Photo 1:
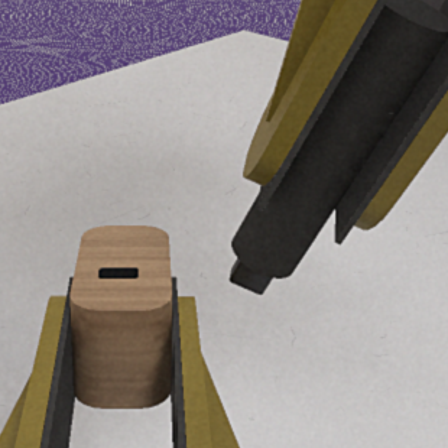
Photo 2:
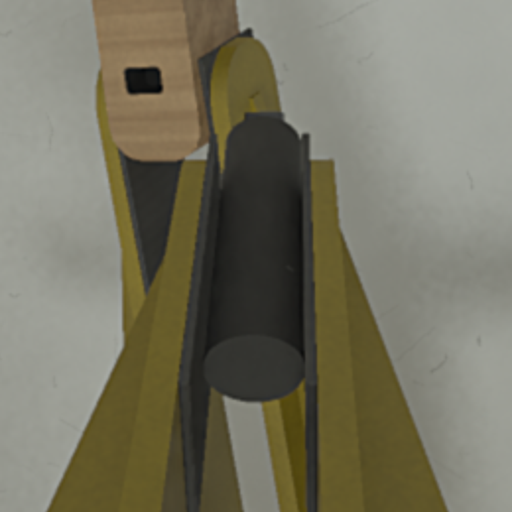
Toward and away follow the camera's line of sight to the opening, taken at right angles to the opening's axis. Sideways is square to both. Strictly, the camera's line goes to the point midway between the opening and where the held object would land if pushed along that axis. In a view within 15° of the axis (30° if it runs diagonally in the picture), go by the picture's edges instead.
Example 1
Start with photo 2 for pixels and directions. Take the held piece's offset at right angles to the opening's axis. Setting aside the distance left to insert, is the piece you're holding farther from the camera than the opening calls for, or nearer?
Nearer

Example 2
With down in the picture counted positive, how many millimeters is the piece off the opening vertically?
12.5 mm

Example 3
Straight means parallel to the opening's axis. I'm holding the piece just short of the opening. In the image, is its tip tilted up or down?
Up

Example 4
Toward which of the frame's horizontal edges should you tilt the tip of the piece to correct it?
Toward the bottom edge

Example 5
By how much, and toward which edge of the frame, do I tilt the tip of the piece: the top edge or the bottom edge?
23.8° toward the bottom edge

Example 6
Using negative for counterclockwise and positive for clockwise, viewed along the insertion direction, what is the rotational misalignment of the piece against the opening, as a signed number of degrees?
+9.7°

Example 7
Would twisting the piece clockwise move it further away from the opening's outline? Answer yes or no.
Yes

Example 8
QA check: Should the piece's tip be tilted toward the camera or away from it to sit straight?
The tip should be tilted 12.7° toward the camera.

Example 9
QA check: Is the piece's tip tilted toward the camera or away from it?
The tip is tilted 12.7° away from the camera.
